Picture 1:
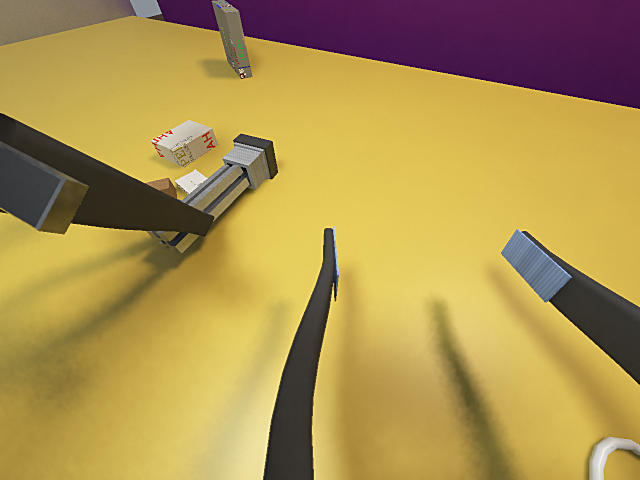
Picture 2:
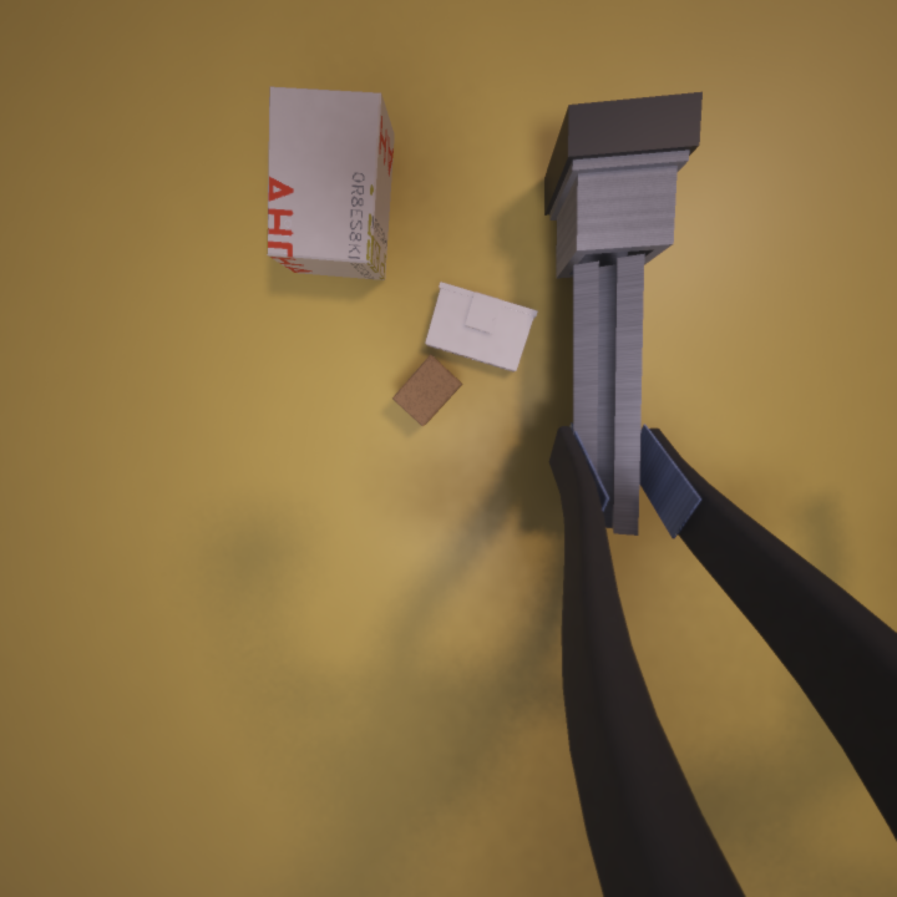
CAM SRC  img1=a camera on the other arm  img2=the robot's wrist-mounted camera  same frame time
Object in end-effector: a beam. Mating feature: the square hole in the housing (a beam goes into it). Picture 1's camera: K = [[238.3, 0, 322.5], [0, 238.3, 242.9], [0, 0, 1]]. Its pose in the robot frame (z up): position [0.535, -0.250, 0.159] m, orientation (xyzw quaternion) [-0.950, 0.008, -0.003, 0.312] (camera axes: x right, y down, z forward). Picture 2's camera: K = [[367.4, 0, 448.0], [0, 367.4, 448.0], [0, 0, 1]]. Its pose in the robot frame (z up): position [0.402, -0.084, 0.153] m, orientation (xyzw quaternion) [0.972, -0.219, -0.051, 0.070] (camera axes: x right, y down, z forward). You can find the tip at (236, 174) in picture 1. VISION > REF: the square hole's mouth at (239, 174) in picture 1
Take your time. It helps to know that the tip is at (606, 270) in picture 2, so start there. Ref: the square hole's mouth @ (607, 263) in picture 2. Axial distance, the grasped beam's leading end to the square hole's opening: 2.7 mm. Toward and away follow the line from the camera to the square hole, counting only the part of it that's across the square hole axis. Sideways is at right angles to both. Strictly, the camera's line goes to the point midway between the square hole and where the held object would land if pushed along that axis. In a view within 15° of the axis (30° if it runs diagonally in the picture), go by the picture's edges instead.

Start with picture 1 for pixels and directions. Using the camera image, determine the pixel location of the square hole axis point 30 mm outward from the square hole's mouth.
(219, 195)

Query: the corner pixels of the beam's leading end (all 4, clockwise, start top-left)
(223, 165), (239, 164), (249, 184), (234, 184)

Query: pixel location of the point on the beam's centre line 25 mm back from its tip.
(219, 190)

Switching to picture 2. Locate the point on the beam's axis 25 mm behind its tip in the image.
(605, 347)

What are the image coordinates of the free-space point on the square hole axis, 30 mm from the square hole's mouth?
(605, 355)

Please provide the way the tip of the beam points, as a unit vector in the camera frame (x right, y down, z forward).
[-0.04, -0.99, -0.11]

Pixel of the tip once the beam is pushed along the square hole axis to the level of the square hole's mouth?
(606, 261)

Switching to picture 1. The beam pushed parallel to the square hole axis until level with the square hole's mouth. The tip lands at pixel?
(238, 173)

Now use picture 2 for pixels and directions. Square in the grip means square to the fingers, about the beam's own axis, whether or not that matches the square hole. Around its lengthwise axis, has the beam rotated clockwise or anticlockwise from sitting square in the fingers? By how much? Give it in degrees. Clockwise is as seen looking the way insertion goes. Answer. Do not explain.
22° anticlockwise

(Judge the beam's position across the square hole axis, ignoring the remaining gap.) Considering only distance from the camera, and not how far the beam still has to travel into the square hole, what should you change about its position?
Move it farther from the camera

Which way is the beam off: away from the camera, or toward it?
toward

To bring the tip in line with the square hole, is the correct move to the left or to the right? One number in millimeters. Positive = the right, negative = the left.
0.4

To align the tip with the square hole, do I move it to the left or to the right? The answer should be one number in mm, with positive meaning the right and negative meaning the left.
0.4

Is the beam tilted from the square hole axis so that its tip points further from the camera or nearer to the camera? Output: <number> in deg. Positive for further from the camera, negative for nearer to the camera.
2

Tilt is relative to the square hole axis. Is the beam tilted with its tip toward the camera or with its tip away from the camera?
It's tilted 2° with its tip away from the camera.

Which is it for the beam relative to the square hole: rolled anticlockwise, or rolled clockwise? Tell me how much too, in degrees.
16° anticlockwise
